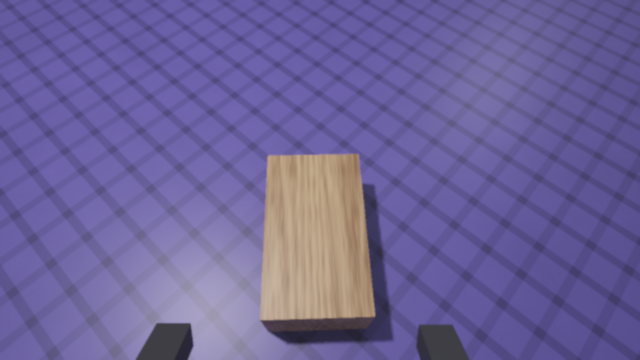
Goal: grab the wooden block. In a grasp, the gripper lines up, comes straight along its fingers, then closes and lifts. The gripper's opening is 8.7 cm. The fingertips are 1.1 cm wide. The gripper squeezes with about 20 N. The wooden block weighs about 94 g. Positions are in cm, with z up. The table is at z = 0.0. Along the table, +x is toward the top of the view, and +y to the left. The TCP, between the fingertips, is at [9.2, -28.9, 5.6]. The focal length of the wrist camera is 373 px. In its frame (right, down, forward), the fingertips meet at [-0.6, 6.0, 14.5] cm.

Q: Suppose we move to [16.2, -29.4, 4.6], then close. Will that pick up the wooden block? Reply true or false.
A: false
